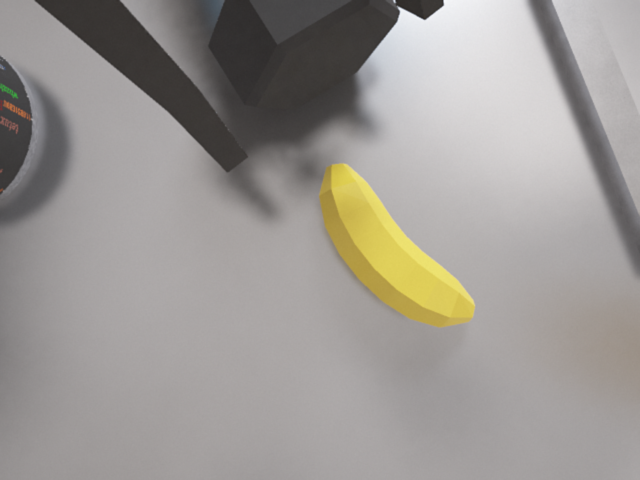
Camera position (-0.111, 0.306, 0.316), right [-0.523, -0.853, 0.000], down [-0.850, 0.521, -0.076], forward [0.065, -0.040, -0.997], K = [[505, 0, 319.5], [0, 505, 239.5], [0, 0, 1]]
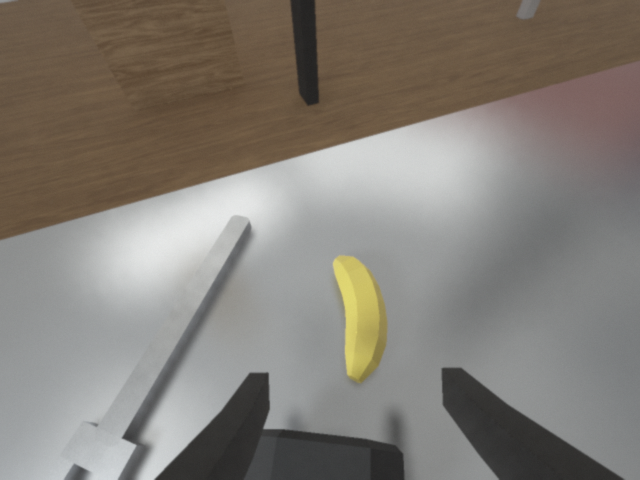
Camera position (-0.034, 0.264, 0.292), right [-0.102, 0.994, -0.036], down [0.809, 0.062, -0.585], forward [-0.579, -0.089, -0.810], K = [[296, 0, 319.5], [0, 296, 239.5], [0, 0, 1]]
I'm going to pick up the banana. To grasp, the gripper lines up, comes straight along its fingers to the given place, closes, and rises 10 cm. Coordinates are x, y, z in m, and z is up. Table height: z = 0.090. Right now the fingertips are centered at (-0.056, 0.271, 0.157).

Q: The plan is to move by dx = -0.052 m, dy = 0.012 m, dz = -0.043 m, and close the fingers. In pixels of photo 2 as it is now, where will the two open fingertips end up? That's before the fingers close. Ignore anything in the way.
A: (316, 314) and (430, 311)

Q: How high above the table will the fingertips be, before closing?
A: 0.024 m

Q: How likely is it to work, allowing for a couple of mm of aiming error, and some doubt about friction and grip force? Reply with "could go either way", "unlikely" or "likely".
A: could go either way
